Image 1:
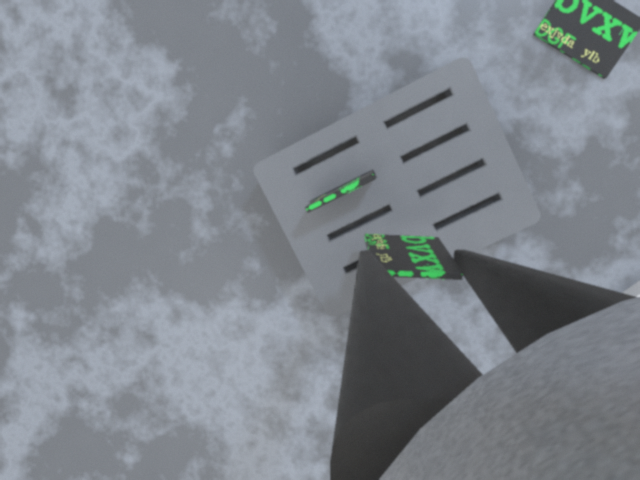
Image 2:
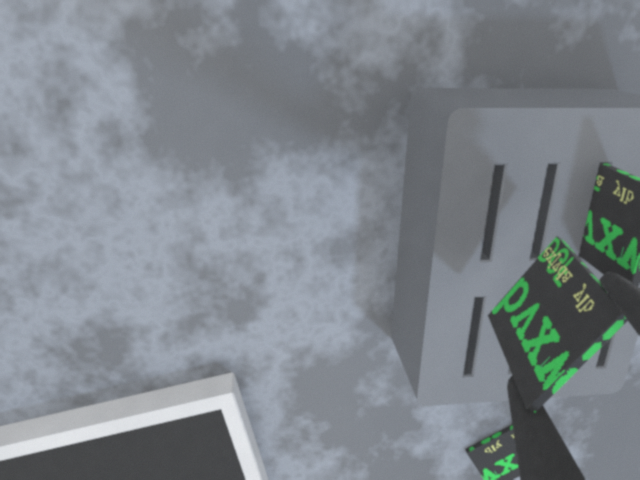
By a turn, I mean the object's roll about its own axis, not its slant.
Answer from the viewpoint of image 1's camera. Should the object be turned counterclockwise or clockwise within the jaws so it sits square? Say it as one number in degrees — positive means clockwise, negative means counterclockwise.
-3

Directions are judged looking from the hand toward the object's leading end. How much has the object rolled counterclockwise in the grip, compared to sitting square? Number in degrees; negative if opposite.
-3

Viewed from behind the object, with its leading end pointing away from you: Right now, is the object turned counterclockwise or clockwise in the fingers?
Clockwise

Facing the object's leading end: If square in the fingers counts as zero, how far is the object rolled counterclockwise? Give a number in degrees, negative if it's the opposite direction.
3
